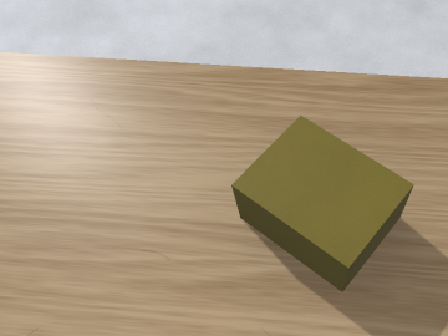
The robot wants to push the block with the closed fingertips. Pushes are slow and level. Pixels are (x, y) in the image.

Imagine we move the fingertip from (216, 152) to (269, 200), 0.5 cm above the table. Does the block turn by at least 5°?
Yes.
